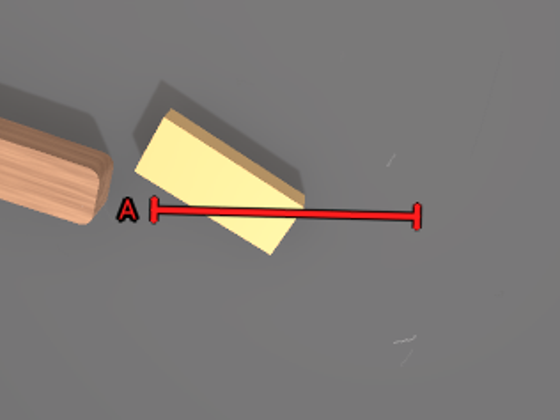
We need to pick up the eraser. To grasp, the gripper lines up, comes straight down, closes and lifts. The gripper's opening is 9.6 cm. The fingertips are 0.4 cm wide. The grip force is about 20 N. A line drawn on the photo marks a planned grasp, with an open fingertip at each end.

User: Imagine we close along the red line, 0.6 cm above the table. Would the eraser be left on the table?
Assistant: Yes.
